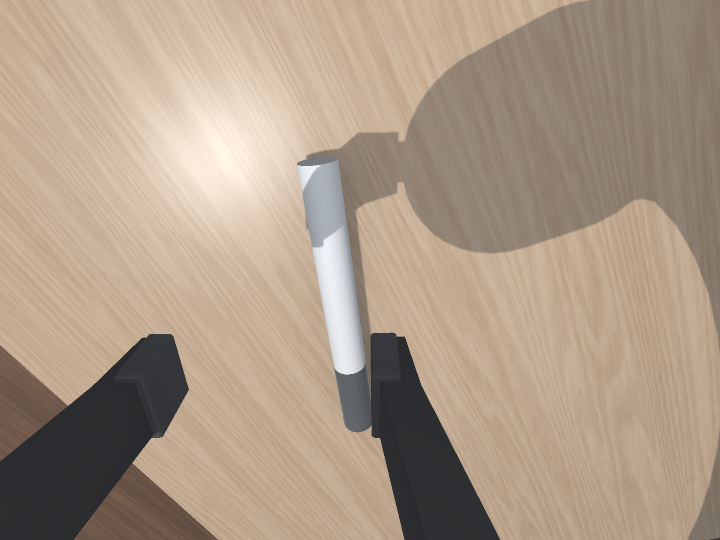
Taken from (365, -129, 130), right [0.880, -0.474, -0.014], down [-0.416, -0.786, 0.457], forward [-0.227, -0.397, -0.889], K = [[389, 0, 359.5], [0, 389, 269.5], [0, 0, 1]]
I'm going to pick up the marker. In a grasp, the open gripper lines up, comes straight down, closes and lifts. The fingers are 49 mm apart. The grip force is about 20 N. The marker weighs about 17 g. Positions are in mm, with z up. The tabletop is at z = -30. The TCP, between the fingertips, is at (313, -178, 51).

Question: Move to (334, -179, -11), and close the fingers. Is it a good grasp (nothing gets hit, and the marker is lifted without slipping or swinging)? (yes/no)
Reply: no

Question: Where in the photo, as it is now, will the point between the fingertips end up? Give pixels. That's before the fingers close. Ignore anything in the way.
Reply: (355, 239)

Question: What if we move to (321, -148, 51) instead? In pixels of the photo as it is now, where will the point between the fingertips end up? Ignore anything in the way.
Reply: (228, 258)

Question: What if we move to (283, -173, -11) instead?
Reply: (239, 278)

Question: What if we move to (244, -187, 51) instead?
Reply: (105, 464)

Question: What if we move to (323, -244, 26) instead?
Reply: (407, 429)

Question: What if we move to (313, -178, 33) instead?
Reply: (288, 322)

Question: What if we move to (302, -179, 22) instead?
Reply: (268, 319)

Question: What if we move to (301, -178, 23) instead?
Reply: (263, 318)

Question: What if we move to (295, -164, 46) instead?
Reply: (192, 337)
